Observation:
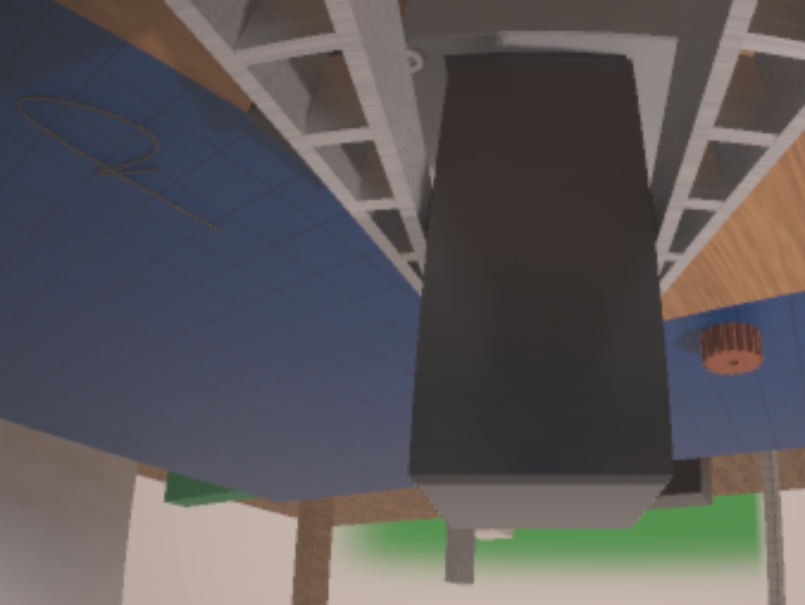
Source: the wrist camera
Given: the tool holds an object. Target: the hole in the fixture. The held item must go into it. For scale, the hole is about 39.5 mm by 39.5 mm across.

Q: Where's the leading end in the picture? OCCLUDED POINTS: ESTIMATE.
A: x=541, y=114
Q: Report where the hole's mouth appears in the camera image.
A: x=536, y=114
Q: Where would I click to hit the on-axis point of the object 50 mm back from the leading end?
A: x=541, y=284
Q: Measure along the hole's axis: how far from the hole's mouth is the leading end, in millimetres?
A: 0 mm
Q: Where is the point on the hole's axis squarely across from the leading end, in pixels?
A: x=536, y=115
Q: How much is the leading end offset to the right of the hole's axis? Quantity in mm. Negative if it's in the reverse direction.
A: 1
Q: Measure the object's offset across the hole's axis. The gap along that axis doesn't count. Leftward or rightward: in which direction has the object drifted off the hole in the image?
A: Rightward
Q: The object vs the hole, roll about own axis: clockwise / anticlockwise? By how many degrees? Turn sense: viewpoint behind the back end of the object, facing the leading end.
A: clockwise, 1°
